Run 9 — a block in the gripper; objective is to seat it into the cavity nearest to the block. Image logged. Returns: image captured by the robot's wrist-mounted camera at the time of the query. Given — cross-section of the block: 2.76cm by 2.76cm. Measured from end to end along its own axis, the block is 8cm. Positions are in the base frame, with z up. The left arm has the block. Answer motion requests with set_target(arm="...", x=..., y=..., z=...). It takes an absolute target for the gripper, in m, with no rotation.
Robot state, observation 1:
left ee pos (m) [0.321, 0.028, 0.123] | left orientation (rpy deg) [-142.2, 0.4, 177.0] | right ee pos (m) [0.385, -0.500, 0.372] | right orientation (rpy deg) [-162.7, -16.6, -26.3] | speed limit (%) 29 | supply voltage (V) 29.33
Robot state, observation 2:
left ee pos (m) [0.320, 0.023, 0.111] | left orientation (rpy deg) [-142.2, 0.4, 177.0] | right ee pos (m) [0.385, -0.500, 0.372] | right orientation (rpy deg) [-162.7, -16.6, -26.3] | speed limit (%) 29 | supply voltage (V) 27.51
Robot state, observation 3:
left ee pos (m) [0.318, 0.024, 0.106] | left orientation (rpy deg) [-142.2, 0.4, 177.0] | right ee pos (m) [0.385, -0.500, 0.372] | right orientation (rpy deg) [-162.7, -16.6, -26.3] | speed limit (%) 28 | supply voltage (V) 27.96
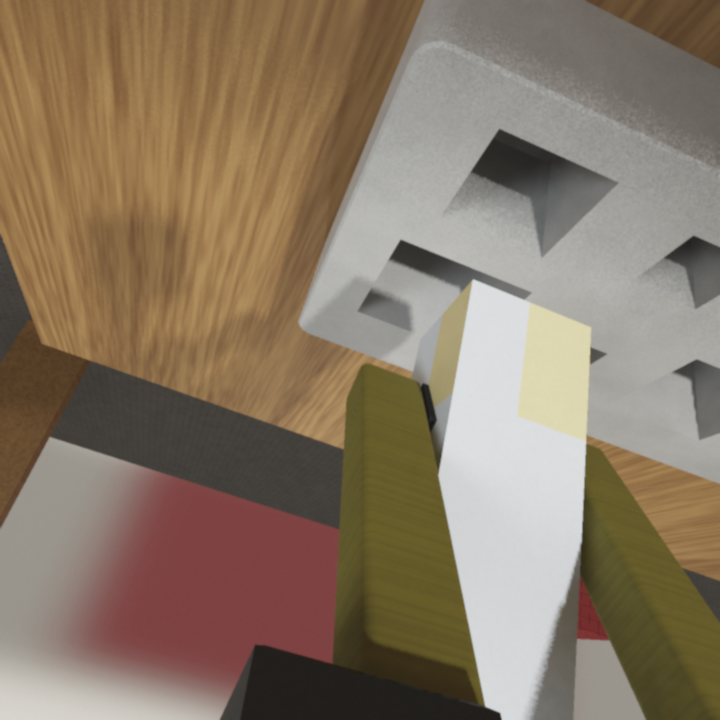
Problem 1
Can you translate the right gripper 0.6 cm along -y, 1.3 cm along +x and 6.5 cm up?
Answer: set_target(arm="right", x=0.398, y=-0.506, z=0.437)
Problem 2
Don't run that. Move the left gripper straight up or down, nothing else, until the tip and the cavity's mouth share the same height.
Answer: set_target(arm="left", x=0.318, y=0.024, z=0.064)
